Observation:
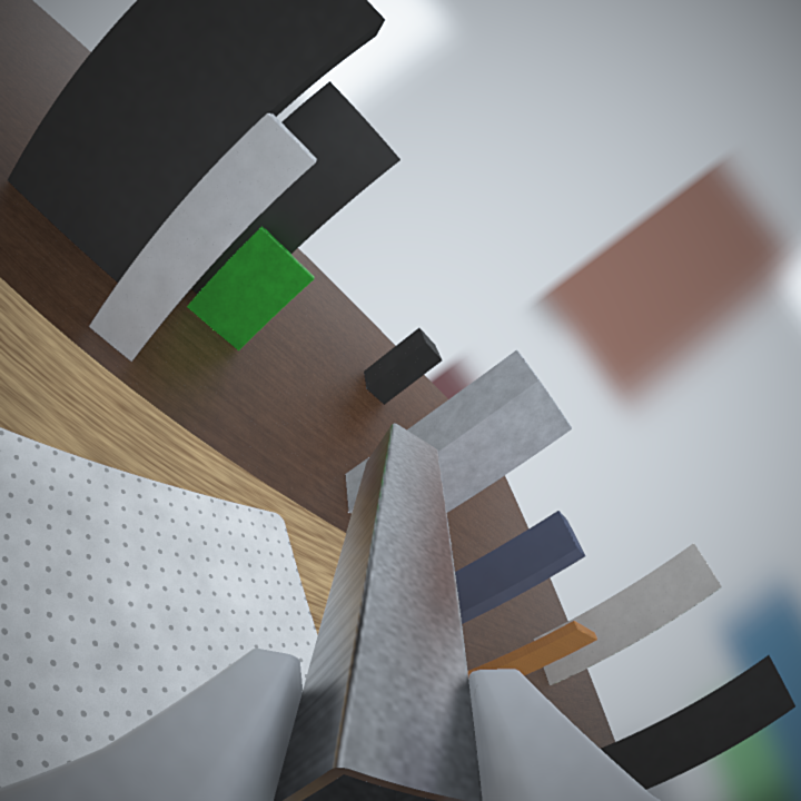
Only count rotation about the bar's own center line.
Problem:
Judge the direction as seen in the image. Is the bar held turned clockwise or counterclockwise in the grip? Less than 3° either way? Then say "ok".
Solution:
Clockwise

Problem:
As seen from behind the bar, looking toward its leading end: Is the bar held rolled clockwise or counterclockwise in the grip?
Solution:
Clockwise

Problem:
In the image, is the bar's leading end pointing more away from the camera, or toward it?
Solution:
Away
